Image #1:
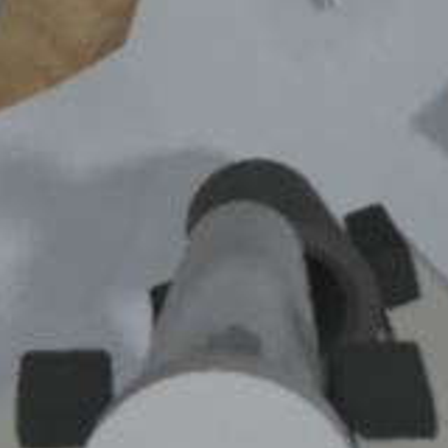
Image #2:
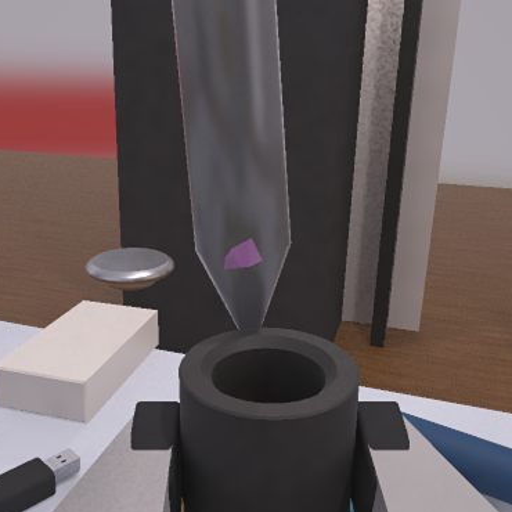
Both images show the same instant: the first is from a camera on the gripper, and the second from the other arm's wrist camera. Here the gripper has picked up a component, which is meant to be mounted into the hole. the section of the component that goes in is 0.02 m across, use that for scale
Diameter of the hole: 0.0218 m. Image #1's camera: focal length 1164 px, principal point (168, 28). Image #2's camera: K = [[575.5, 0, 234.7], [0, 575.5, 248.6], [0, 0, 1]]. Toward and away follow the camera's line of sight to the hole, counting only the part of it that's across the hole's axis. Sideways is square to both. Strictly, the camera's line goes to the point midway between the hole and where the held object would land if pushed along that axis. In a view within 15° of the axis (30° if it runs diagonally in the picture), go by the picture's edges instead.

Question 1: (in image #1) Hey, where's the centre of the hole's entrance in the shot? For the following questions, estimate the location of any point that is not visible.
(291, 313)

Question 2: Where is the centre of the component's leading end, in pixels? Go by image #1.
(245, 241)

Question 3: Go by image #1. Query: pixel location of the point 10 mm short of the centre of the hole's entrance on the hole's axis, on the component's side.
(298, 331)

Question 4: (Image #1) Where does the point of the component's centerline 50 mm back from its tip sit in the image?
(239, 307)

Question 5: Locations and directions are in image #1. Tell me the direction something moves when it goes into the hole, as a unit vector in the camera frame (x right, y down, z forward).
[-0.03, -0.07, 1.00]

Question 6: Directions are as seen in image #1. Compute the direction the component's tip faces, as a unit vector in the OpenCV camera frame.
[0.08, 0.00, 1.00]

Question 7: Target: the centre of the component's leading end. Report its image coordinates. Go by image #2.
(249, 327)

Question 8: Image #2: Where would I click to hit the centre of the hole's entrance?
(268, 365)

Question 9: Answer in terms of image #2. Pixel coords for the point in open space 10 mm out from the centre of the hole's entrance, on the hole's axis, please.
(269, 317)

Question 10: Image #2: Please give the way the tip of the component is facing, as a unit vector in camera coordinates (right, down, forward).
[0.08, 0.98, 0.20]

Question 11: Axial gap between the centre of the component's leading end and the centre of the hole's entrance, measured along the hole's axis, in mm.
0.5 mm

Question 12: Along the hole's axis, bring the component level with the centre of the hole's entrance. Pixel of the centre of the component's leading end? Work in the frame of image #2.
(249, 329)

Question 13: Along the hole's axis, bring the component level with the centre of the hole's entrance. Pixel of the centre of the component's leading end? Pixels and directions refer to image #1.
(245, 240)

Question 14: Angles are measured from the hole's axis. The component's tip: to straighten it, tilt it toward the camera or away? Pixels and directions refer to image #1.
Toward, by 6°.

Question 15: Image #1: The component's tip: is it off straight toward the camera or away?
Away, by 6°.

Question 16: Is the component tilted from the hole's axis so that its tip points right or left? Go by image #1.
Right

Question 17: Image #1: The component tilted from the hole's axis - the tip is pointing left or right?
Right

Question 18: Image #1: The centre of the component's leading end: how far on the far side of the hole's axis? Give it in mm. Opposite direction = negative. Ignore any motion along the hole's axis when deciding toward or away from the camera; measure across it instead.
-15.8

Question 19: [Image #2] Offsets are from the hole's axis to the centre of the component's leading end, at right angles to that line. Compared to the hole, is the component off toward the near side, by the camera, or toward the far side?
Toward the far side, 15.6 mm.

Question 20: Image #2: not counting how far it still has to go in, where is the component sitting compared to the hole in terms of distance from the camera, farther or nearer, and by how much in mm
farther, 15.6 mm
